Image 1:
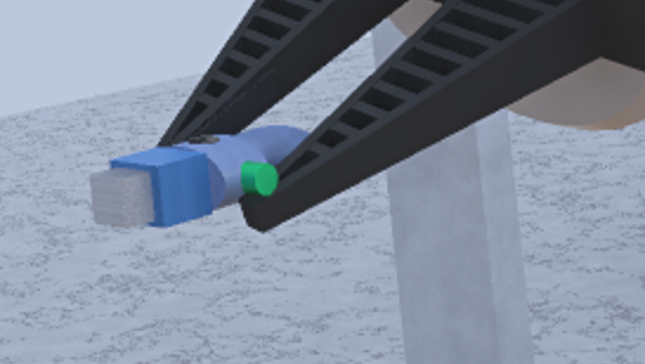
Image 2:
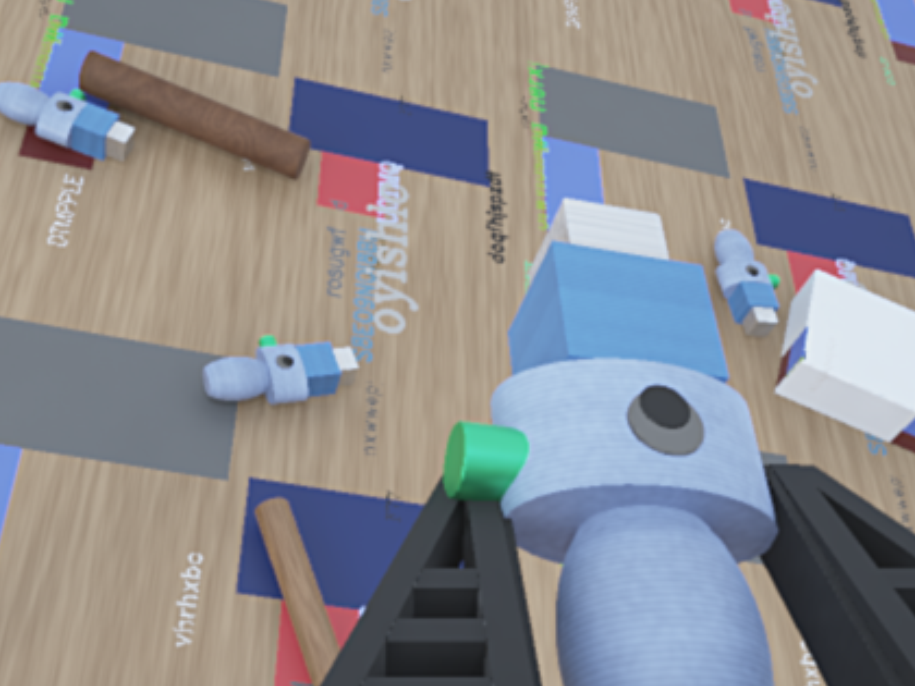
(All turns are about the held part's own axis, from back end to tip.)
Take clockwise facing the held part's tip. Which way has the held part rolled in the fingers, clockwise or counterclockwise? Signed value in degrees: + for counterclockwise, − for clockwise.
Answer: 13.5
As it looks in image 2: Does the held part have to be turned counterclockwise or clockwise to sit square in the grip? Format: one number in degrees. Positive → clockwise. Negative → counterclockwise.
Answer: -13.5
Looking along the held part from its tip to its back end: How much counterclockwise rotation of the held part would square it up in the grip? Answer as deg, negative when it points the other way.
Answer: -13.5
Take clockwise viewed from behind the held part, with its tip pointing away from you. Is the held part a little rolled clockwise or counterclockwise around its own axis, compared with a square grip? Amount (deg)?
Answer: 13.5° clockwise
